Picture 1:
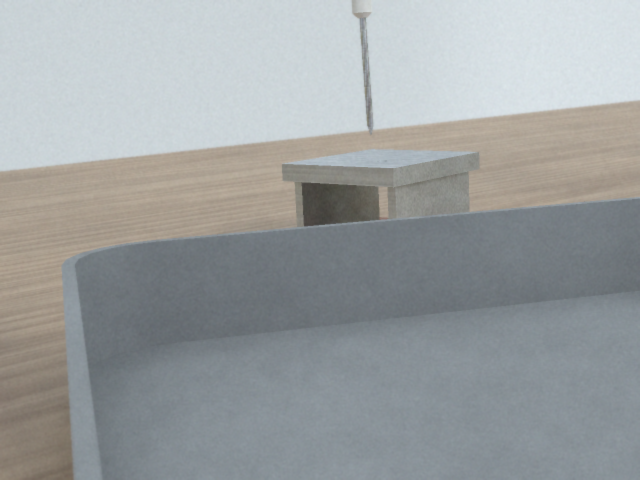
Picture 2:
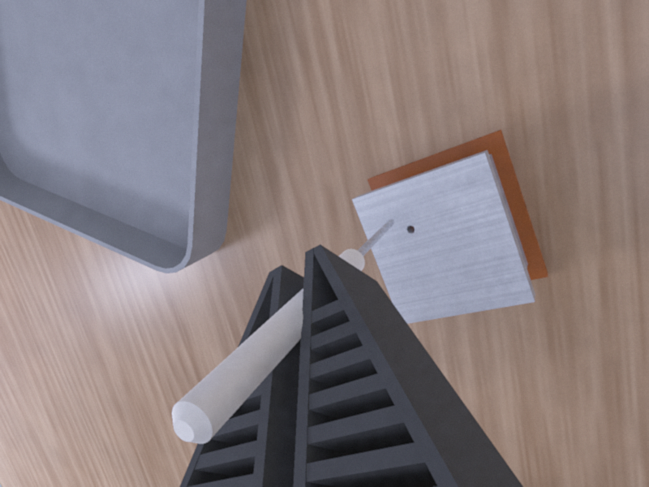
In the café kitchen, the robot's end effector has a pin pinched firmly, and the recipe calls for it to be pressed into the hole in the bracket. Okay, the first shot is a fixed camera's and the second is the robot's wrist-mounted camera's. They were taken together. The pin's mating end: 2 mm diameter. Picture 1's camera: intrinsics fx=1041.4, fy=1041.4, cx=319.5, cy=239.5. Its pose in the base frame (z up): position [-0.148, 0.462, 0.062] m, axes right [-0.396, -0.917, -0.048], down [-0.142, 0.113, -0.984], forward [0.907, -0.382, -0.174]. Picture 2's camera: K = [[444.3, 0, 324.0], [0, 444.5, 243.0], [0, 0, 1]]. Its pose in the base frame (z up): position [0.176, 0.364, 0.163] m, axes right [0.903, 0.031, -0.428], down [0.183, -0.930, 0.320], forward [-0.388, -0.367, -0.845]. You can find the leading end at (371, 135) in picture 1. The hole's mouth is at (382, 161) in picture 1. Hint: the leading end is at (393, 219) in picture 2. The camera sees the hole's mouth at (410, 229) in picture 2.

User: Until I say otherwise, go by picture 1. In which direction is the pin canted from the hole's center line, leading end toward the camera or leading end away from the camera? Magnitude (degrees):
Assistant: 1° toward
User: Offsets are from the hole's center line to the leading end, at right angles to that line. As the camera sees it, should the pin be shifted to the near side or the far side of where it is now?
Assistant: the far side
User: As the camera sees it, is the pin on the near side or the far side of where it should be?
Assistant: the near side
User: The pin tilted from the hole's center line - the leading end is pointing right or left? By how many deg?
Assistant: 2° right
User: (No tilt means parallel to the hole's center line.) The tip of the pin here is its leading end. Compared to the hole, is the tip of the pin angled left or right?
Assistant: Right.
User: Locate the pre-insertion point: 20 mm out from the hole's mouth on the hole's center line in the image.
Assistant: (380, 97)
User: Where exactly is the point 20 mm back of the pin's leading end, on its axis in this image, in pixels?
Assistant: (366, 69)
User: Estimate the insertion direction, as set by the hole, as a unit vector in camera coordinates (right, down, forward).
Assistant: [0.05, 0.98, 0.17]
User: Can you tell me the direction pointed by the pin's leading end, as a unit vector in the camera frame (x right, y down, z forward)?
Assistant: [0.08, 0.99, 0.15]
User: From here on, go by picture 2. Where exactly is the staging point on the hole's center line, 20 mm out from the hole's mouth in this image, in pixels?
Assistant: (392, 250)
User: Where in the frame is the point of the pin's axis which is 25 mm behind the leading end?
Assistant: (368, 245)
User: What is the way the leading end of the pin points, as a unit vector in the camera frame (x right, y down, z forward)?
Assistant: [0.40, -0.31, 0.87]
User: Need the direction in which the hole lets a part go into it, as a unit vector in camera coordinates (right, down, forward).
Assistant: [0.43, -0.32, 0.85]
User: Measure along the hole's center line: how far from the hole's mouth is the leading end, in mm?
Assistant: 8.7 mm
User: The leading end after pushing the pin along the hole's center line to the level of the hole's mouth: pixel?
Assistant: (401, 212)
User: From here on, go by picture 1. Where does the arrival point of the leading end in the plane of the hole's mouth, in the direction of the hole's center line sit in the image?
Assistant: (372, 163)
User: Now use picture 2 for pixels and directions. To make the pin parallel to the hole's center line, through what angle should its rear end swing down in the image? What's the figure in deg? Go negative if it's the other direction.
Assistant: 1
